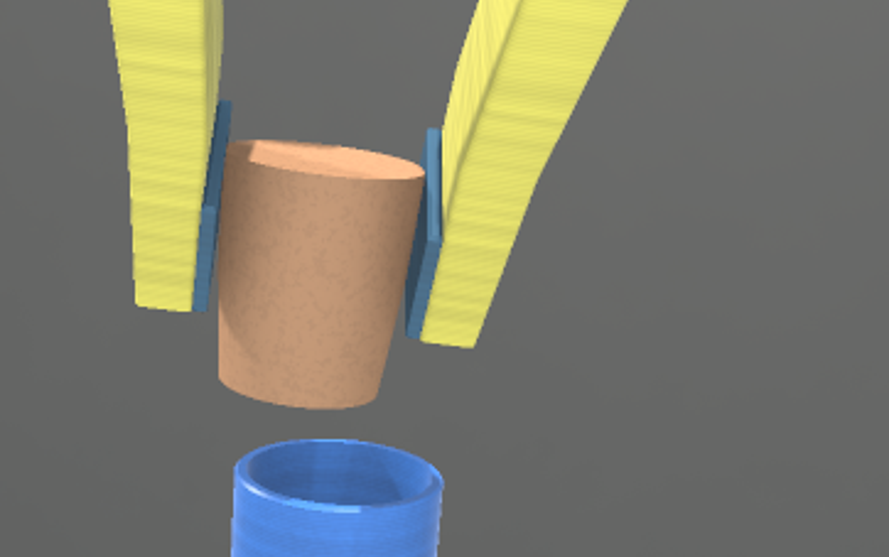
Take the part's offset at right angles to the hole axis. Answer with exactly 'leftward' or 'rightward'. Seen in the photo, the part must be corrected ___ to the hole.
rightward

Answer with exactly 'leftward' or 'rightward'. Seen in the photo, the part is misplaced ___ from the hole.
leftward

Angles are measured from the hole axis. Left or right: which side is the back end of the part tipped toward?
Right

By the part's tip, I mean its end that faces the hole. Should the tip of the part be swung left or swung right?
It should be swung right.
